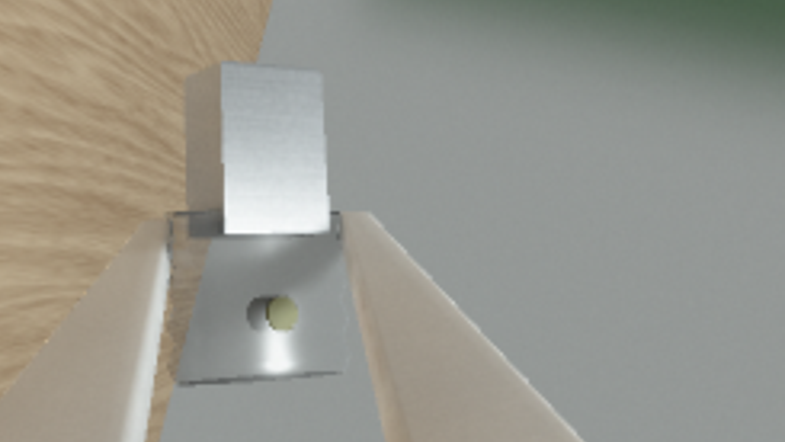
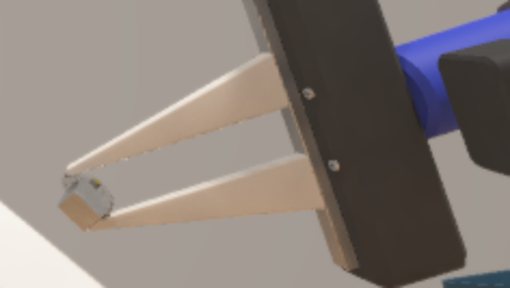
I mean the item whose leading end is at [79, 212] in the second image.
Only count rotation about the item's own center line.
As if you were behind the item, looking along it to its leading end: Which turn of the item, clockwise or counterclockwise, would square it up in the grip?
Counterclockwise

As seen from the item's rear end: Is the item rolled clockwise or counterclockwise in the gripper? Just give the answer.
Clockwise

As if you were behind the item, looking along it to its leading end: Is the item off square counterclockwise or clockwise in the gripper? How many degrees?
Clockwise, 29°

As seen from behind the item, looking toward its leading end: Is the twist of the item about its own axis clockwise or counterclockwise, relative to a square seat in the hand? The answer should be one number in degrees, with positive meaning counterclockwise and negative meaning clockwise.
-29
